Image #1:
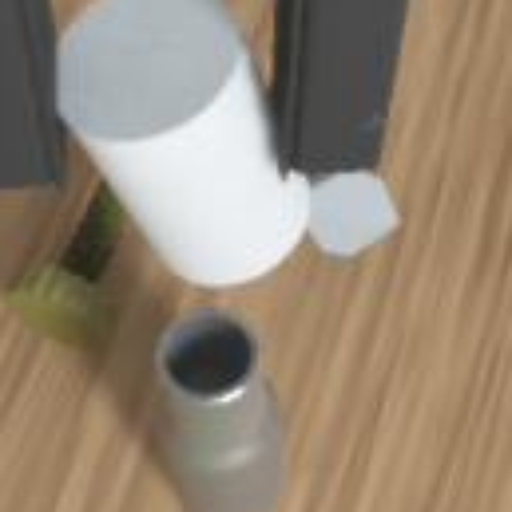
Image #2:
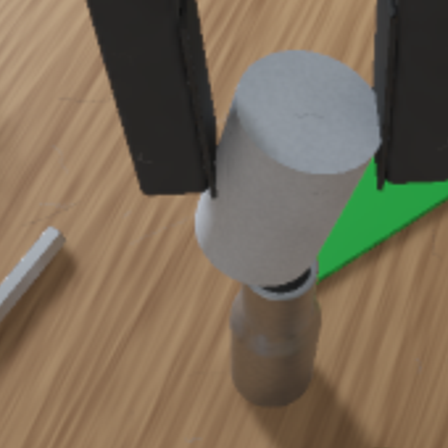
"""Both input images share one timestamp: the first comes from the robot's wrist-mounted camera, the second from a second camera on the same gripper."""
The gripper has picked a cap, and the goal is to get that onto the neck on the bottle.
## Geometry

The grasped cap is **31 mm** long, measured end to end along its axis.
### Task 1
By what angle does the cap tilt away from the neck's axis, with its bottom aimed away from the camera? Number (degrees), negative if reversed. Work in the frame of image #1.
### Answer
-1

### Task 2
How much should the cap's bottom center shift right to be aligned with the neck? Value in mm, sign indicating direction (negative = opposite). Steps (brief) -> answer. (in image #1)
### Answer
Bottom at (228, 210), neck at (207, 353)
Gap along the axis ≈ 24.4 mm
Pushed straight on, it lands at (239, 304)
Its miss has a component of 38.2 px right
Scale that way ≈ 7.6 px/mm
Offset = 38.2 / 7.6 = 5.0 mm
Answer: -5.0

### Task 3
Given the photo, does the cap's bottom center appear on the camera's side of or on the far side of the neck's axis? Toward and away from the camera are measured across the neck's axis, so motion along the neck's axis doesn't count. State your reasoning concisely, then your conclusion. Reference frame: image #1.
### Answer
Image #1: bottom at (228, 210), neck at (207, 353)
Image #2: bottom at (257, 229), neck at (280, 264)
Let g be the gap along the axis, d the offset away from image #1's camera, and s the offset to the right in image #1
s ≈ 5.0 mm
In image #1 it looks 16.1 mm out along the axis: 0.42 g + 0.91 d - 0.03 s = 16.1
In image #2 it looks 5.1 mm out along the axis: 0.47 g - 0.87 d - 0.15 s = 5.1
Solving: g = 24.5 mm, d = 6.5 mm
Answer: far side

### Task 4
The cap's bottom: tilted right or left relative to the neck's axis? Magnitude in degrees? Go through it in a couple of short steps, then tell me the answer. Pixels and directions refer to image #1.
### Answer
Bottom at (228, 210)
30 mm back along its center line: (146, 63)
If it were straight, that would be at (208, 53)
The difference has a component of 62.3 px left
At about 10.2 px/mm, that's 62.3 / 10.2 = 6.1 mm
Its back end leans asin(6.1 / 30) = 12° that way, so its bottom points right
Answer: 12° right
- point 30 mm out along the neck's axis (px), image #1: (188, 241)
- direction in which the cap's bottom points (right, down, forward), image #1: [0.37, 0.53, 0.76]
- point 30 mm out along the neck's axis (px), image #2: (287, 171)
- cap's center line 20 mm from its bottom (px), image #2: (289, 157)
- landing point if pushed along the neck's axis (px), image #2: (255, 299)

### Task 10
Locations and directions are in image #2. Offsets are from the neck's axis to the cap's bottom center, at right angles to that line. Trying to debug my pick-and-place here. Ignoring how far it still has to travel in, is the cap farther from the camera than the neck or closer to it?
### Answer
Closer

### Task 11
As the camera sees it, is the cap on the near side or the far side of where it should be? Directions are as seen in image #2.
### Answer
the near side
